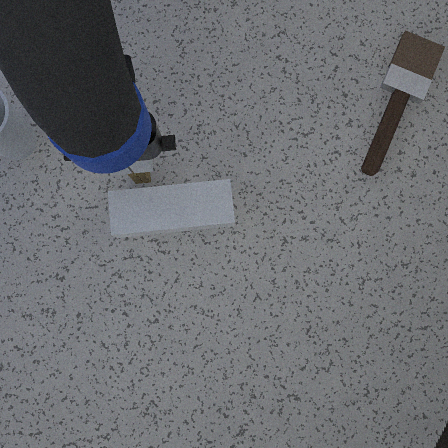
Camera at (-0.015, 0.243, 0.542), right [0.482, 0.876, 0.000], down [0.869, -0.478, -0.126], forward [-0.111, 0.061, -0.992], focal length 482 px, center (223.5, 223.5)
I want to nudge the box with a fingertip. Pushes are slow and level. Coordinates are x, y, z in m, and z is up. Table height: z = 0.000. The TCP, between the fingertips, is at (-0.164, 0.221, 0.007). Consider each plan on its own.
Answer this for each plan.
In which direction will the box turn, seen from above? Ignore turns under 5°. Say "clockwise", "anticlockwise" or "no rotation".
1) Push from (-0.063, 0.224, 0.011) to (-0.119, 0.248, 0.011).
anticlockwise
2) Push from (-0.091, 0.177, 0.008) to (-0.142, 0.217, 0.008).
clockwise
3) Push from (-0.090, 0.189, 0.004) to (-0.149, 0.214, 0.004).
clockwise
